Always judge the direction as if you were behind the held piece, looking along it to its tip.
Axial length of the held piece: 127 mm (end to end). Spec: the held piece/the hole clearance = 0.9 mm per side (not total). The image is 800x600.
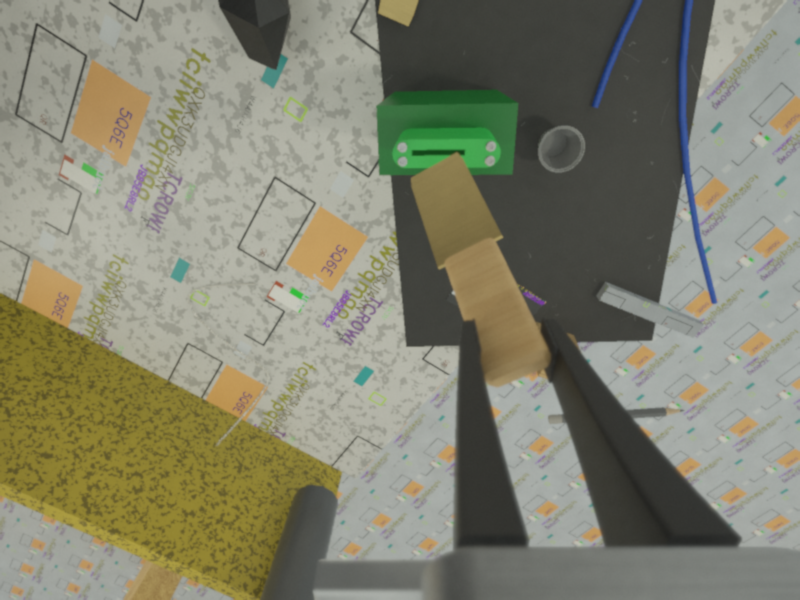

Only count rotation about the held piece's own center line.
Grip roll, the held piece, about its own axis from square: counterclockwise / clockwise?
counterclockwise

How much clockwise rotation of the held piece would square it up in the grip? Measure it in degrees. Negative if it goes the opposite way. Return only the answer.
+26
